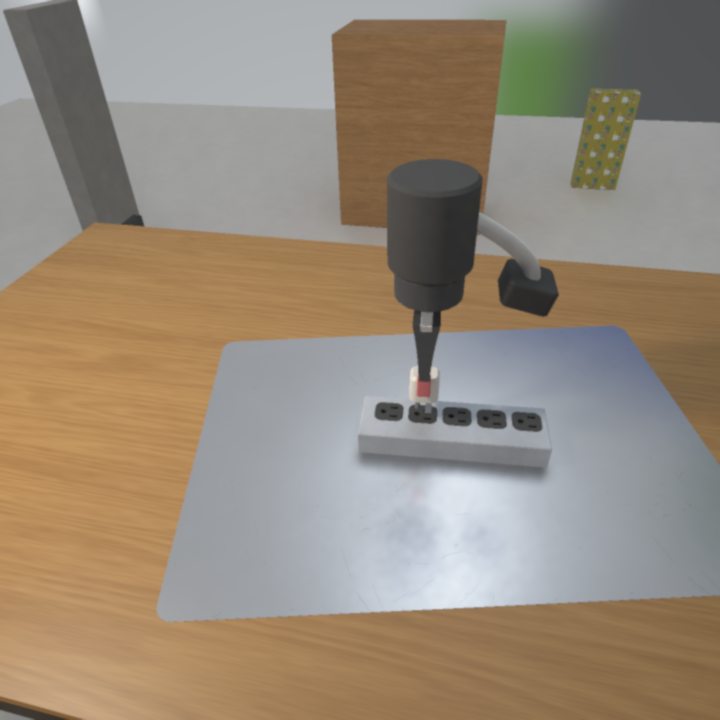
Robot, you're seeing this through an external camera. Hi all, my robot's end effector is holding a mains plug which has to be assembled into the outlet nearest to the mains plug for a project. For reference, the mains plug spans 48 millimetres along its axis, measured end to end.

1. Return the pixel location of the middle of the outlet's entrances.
(422, 413)
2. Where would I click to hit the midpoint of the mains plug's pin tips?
(423, 408)
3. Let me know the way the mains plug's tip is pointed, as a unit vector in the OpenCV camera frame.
[0.03, 0.78, 0.62]
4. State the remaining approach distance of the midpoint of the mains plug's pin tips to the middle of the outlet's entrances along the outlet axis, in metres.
0.009 m
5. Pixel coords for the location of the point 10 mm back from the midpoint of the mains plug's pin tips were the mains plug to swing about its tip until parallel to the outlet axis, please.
(423, 400)
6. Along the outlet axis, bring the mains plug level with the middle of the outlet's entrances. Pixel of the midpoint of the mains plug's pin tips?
(422, 414)
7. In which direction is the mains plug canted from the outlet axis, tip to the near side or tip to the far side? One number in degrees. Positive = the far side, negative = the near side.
0.0
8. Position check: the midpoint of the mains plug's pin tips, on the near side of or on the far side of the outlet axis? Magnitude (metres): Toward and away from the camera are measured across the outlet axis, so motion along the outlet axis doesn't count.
0.000 m
